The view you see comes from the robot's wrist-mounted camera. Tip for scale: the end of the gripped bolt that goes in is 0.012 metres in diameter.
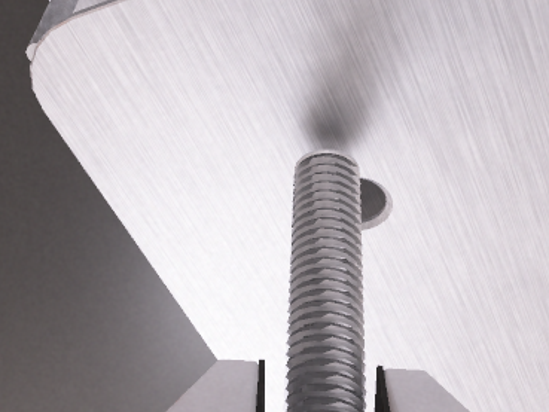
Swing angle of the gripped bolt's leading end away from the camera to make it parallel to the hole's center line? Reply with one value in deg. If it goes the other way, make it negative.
+6
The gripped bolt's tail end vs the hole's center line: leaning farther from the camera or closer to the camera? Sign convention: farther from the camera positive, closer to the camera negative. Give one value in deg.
+6
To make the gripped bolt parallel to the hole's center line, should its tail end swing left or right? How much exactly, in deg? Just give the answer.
left, 1°
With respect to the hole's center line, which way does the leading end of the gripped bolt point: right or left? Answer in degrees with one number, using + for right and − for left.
-1
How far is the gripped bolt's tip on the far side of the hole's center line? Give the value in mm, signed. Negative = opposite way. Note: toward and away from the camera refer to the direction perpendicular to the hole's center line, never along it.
-12.7
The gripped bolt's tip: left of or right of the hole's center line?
left
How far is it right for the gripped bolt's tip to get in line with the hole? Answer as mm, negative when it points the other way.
+4.9
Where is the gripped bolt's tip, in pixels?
[326, 169]
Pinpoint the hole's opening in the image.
[353, 204]
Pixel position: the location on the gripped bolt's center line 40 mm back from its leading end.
[324, 370]
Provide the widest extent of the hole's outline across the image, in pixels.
65 px
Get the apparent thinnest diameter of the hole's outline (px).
45 px
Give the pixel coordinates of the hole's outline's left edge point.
[321, 203]
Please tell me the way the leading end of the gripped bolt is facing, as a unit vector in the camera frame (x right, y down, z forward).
[0.14, -0.70, 0.70]
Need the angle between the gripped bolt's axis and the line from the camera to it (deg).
48°
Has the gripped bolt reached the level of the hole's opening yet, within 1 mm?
no
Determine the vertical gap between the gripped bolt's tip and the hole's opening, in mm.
4.2 mm
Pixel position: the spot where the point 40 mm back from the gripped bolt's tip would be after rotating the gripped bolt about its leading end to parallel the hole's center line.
[321, 354]
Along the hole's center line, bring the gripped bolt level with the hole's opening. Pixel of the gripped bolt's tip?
[327, 154]
